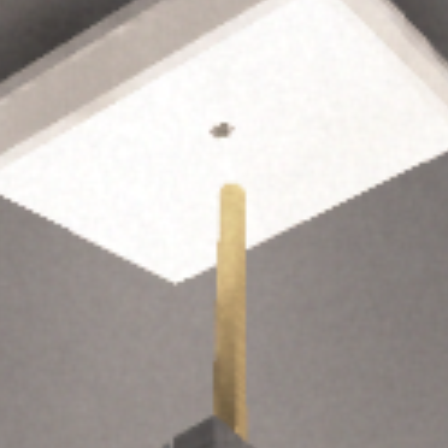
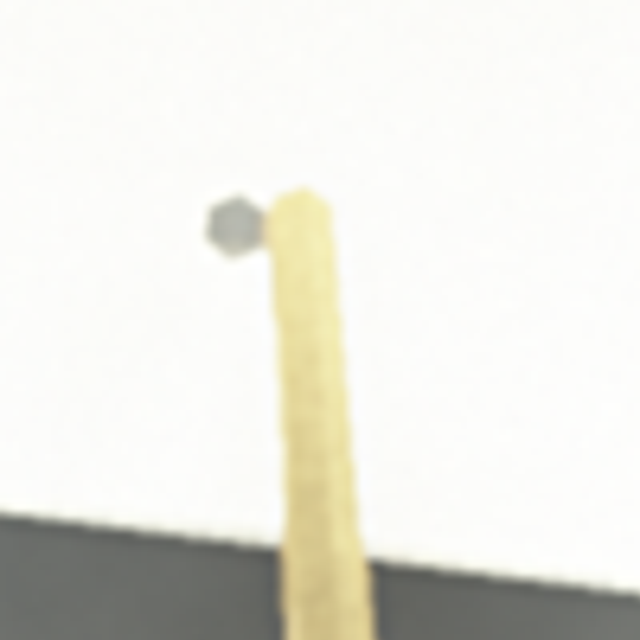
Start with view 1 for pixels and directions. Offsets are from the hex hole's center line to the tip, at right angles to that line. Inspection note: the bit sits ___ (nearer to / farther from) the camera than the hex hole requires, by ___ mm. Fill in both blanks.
Farther from, 3.4 mm
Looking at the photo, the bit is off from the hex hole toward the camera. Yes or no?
No
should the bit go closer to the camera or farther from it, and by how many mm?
closer to the camera, 3.4 mm
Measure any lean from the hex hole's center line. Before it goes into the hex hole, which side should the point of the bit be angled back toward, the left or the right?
It should be angled back toward the left.
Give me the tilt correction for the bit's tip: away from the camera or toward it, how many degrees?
Toward the camera, 20°
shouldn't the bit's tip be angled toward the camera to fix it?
yes
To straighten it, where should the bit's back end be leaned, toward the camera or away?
It should be leaned away from the camera.
